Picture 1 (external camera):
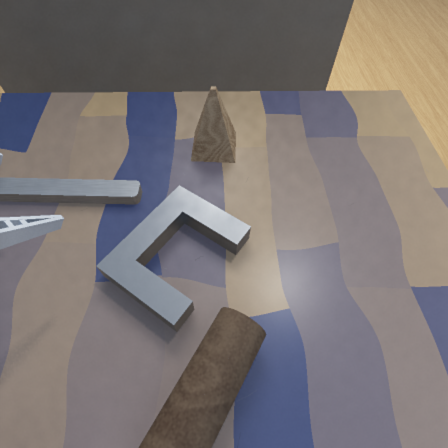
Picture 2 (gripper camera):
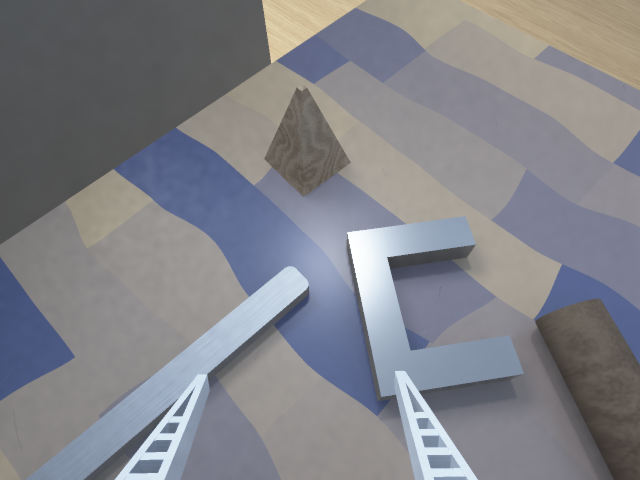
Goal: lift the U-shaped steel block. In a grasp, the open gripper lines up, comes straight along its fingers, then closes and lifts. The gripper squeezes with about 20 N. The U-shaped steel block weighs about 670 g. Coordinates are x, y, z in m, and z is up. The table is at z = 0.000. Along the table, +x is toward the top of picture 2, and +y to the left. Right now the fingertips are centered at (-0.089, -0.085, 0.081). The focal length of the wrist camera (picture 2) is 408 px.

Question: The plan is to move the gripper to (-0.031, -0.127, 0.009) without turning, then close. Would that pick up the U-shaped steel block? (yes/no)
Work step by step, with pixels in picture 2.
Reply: Open fingertips: (319, 302) and (438, 300)
Their height above the table: 0.009 m
Way in: clear.
The fingers overlap it by 0.020 m from their tips.
Width at the pads: 0.023 m
Once gripped, the pads press on it head-on.
Weight: about 670 g
Center of mass: (412, 304)
The pads can hold that.
Answer: yes
